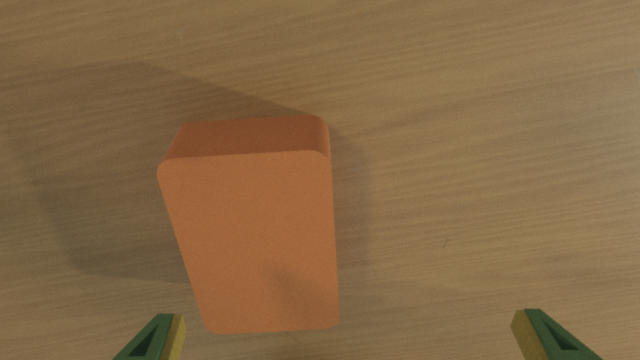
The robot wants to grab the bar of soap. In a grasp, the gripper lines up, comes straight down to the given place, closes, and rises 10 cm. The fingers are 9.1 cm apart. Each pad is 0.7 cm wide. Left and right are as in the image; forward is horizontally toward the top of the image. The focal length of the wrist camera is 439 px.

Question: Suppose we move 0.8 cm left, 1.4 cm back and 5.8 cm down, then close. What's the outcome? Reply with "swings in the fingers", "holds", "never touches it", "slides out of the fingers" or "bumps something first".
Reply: bumps something first
